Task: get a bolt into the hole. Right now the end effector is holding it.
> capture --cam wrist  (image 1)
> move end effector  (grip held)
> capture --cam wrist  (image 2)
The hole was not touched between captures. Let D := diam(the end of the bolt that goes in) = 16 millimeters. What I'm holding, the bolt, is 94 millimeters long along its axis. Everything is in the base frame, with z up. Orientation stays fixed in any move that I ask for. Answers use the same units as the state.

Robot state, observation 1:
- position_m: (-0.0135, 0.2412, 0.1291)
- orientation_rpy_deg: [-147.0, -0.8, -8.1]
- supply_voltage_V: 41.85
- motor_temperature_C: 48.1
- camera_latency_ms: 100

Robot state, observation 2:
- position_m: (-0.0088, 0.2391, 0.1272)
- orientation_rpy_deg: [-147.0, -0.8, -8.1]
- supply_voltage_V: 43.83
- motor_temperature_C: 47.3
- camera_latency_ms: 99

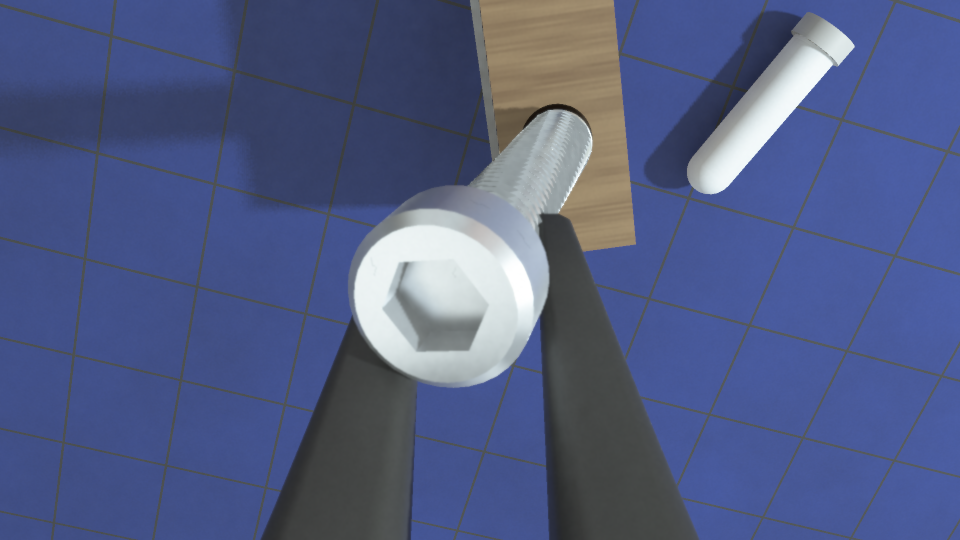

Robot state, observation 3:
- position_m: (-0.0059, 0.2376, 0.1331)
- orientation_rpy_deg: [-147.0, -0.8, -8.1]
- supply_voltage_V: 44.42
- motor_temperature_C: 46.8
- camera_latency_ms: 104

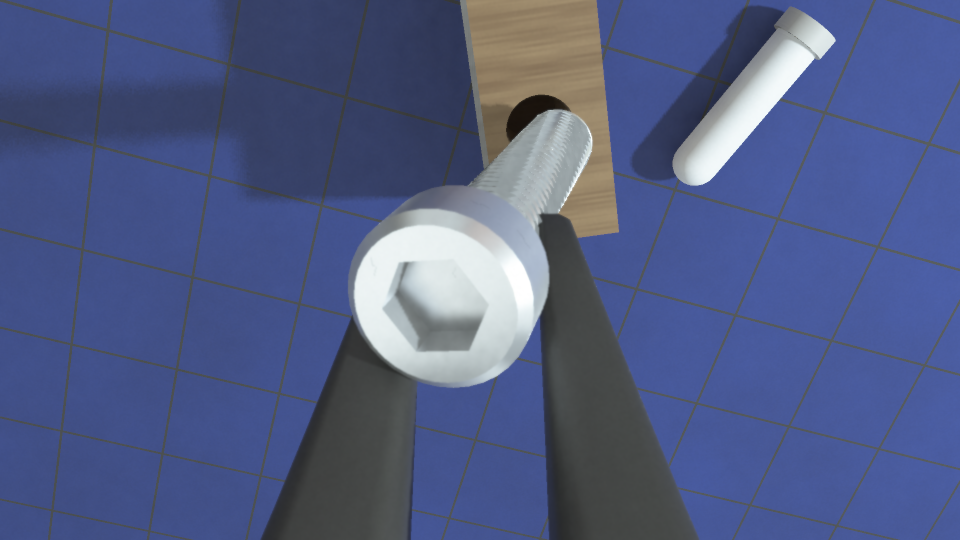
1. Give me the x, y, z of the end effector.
(-0.0059, 0.2376, 0.1331)
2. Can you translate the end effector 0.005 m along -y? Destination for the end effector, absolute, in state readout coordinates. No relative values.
(-0.0059, 0.2326, 0.1331)
